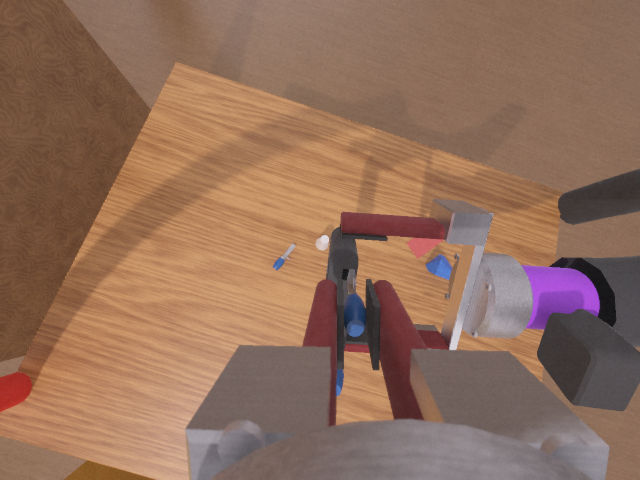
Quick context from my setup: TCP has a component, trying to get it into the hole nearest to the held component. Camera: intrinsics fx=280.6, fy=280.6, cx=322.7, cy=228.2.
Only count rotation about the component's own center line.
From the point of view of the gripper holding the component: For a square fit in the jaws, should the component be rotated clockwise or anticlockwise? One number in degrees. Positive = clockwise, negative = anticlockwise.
-14

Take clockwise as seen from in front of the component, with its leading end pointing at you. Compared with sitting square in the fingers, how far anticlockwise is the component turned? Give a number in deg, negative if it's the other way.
+14

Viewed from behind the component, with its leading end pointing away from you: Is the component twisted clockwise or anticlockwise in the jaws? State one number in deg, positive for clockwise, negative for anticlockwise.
+14
